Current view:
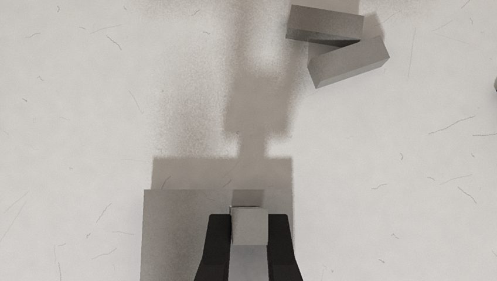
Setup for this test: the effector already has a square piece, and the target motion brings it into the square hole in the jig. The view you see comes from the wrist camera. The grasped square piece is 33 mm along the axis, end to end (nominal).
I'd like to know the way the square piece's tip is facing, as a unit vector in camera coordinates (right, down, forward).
[-0.07, 0.16, 0.98]
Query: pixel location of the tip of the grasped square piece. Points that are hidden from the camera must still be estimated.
(244, 221)
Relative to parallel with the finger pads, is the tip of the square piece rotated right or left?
left
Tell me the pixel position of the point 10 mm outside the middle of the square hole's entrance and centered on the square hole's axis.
(244, 222)
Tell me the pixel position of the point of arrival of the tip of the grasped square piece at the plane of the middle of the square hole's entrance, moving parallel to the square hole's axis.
(244, 221)
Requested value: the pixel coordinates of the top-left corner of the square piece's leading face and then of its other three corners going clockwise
(230, 207), (258, 207), (258, 235), (230, 235)
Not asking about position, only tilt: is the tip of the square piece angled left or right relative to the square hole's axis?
left
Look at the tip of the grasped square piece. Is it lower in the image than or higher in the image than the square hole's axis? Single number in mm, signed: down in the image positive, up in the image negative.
-0.1
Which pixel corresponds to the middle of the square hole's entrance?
(244, 221)
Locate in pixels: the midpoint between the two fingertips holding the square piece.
(248, 222)
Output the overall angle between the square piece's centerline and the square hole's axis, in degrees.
4°
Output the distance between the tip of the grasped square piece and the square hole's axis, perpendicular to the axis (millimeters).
0.1 mm
